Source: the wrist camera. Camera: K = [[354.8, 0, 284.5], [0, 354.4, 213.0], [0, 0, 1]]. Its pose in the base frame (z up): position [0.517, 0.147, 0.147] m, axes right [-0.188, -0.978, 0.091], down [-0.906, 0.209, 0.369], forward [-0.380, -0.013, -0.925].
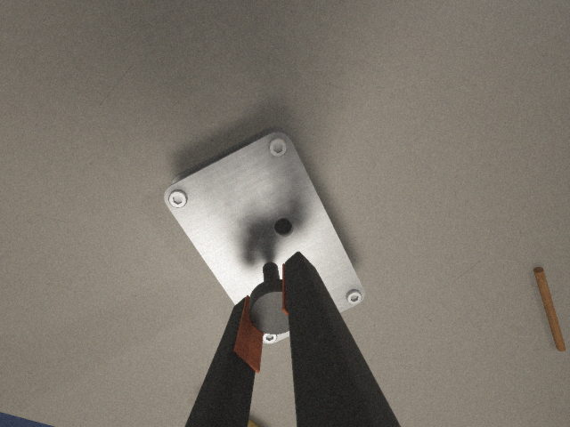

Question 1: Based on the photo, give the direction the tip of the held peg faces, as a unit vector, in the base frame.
[-0.01, 0.02, -1.00]
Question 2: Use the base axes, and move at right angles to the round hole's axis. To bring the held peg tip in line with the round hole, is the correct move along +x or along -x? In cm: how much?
+x, 1.45 cm
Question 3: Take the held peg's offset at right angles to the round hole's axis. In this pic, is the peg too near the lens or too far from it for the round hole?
Too far
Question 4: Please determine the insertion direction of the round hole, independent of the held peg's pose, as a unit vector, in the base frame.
[0.00, 0.00, -1.00]
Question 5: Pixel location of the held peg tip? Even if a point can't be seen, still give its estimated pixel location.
(270, 267)
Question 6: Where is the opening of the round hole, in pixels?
(283, 227)
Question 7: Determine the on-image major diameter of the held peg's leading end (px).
12 px
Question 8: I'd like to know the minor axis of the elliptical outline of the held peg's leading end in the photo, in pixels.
10 px
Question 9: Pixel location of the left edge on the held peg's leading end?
(264, 268)
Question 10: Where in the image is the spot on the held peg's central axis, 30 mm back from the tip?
(276, 313)
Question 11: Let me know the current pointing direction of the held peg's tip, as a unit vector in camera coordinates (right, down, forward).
[-0.11, -0.36, 0.93]
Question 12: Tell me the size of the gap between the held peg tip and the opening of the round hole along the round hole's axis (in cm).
0.40 cm
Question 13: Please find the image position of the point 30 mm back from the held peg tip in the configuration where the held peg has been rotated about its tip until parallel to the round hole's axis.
(275, 314)
